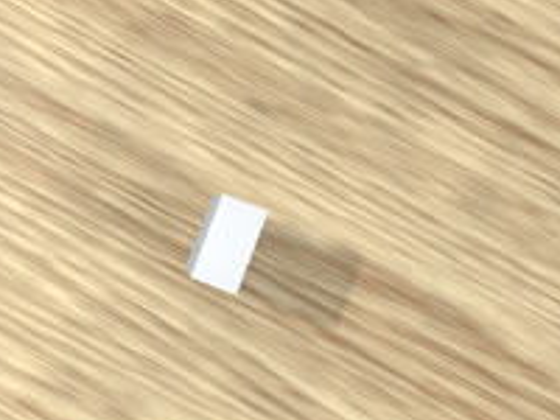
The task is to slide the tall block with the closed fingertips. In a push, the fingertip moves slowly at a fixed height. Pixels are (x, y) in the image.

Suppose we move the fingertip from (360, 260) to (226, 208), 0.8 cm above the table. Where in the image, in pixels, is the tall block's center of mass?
(223, 240)

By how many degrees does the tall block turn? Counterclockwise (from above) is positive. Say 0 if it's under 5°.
42
